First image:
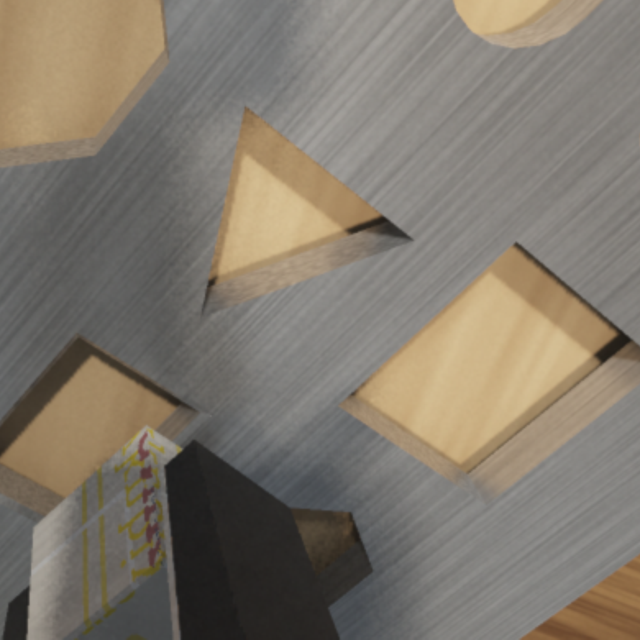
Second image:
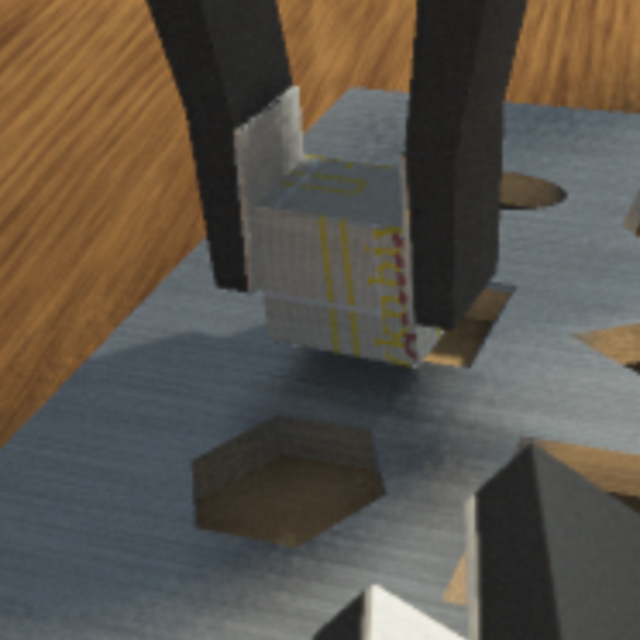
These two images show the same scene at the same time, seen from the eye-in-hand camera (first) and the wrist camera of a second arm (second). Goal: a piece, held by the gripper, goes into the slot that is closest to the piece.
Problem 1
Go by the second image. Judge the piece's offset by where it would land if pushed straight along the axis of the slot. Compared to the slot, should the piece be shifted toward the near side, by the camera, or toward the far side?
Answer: Toward the far side, 9 mm.
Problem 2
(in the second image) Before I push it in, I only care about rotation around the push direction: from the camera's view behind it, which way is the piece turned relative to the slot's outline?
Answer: Clockwise
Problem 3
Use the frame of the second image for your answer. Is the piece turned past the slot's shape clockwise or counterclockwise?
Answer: clockwise
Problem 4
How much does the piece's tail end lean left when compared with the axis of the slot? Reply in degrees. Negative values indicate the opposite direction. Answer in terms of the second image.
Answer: 1
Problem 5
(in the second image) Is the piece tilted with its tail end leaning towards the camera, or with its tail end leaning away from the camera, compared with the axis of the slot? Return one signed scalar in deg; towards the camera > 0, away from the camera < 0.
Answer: 1
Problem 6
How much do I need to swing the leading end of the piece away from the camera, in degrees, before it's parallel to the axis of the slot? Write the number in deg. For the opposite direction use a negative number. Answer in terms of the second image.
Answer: -1
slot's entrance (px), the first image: [78, 447]
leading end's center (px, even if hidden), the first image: [132, 502]
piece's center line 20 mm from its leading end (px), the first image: [143, 627]
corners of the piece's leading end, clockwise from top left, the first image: [39, 523], [146, 427], [227, 479], [120, 569]
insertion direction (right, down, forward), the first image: [-0.04, -0.45, 0.89]
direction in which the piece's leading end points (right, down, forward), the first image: [-0.06, -0.47, 0.88]
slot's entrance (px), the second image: [400, 311]
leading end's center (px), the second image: [367, 324]
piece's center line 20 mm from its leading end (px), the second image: [354, 206]
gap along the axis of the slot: 4 mm
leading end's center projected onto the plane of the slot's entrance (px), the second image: [369, 346]
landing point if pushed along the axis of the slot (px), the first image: [131, 482]
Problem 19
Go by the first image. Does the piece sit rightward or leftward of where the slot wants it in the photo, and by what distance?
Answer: Rightward, 7 mm
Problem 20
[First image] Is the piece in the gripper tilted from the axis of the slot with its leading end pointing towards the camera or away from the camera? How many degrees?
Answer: towards, 1°
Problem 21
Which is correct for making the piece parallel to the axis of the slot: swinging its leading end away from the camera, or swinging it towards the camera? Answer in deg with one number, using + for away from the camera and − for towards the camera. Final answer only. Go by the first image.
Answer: 1
